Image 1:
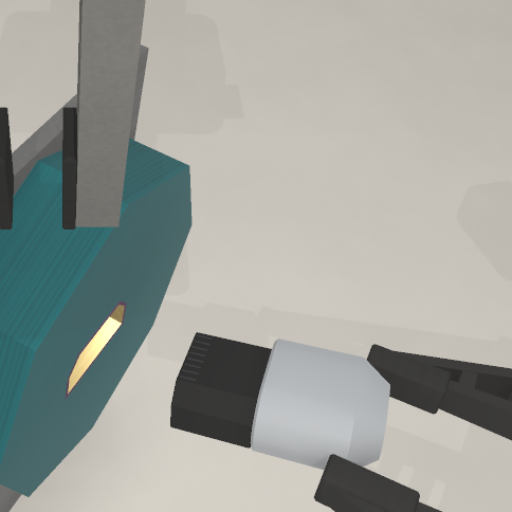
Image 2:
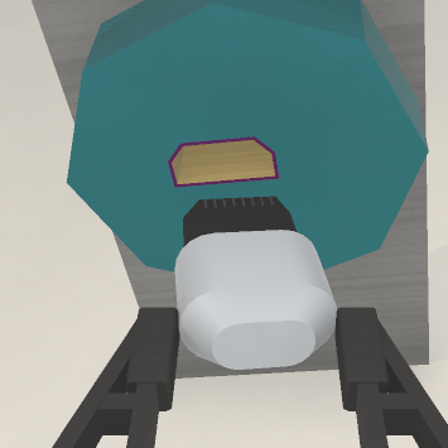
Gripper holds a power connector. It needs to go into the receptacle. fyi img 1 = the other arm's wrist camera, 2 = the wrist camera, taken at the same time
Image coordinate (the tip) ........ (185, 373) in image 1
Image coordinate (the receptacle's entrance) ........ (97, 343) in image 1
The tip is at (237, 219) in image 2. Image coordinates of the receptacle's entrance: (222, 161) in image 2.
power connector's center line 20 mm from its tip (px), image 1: (275, 395)
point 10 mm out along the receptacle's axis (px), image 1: (135, 364)
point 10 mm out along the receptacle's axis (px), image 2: (219, 189)
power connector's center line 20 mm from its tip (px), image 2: (248, 271)
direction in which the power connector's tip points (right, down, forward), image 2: [-0.13, -0.43, 0.89]
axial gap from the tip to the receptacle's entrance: 2.0 cm
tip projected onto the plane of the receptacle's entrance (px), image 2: (241, 160)
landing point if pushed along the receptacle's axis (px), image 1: (108, 330)
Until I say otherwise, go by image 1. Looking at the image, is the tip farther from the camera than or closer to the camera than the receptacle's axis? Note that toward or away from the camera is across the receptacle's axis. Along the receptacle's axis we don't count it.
farther
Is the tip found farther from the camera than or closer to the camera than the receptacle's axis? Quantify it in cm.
0.3 cm farther
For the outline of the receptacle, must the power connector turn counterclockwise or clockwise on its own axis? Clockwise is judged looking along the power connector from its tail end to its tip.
counterclockwise
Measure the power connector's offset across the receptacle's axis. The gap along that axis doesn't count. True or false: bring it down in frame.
True
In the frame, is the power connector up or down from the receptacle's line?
It's up from the line in the frame.
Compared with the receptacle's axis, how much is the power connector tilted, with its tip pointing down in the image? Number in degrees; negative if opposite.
15
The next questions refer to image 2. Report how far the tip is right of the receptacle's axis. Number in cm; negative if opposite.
0.5
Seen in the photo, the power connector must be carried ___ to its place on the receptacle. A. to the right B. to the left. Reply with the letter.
B
